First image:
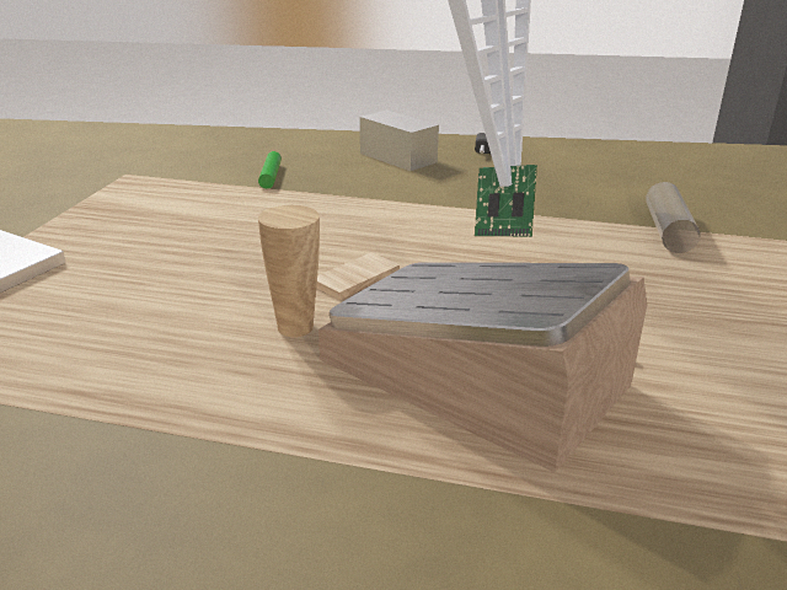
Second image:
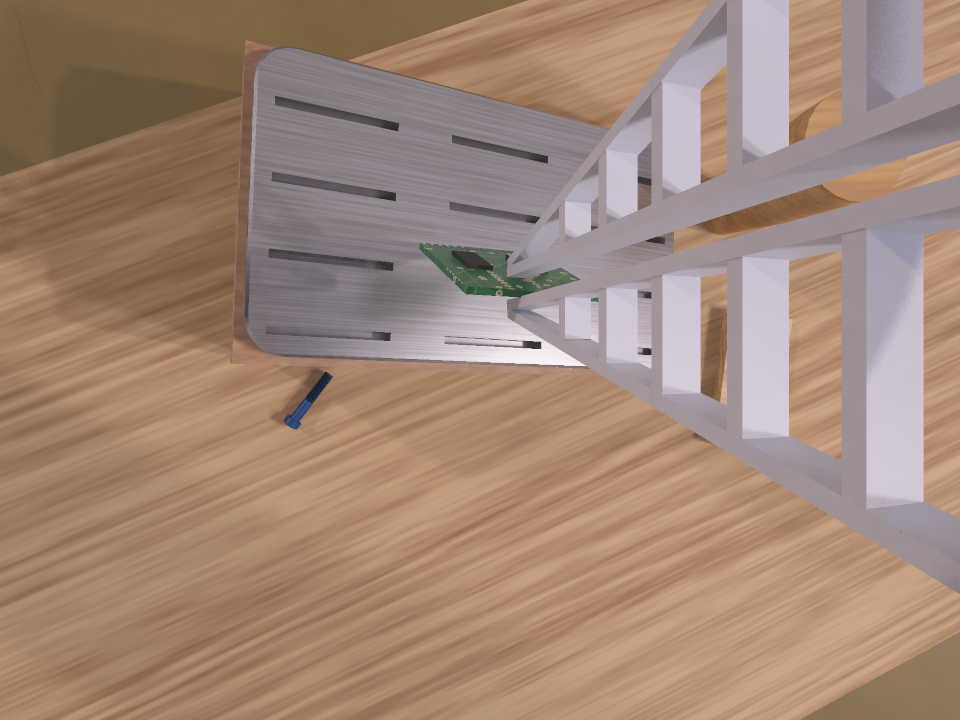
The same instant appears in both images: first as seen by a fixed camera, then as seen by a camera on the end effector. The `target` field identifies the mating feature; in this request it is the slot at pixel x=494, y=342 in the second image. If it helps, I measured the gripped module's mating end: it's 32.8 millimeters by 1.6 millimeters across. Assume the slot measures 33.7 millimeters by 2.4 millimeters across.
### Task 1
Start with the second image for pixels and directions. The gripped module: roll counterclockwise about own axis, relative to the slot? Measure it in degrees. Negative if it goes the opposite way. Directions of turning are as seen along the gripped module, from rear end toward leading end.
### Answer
2.2

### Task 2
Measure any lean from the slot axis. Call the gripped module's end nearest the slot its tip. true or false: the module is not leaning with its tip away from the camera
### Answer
false

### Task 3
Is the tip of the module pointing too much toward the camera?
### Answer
No

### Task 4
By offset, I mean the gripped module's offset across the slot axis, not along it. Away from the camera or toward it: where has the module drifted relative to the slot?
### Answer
Toward it

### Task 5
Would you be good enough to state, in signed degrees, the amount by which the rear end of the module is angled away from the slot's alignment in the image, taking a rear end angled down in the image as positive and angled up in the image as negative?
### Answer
+23.2°

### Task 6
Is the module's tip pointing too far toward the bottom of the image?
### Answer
No

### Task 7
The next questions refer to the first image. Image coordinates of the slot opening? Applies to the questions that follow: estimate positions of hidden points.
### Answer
(504, 266)

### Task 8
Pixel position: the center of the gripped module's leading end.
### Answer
(502, 236)

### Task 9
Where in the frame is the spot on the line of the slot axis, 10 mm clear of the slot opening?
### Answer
(501, 249)

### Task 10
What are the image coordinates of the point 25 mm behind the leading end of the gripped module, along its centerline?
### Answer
(505, 187)

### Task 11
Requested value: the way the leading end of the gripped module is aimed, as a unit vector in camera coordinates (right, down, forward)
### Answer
[-0.07, 1.00, 0.00]

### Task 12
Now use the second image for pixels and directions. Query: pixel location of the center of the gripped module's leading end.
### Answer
(480, 250)

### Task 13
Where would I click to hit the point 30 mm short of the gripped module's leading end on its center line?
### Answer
(528, 286)

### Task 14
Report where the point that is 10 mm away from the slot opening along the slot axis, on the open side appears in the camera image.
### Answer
(510, 342)

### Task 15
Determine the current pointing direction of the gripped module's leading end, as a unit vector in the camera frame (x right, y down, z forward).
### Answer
[-0.35, -0.42, 0.84]

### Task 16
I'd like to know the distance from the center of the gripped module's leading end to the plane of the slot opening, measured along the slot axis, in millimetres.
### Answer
25 mm

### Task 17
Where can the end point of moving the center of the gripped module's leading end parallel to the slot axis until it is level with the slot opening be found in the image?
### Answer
(445, 264)

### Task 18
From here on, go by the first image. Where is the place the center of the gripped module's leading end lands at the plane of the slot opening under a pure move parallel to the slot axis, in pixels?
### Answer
(510, 281)

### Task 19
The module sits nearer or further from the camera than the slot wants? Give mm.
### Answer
Nearer, 28 mm.

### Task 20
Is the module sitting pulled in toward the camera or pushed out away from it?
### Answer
Pulled in toward the camera, 28 mm.
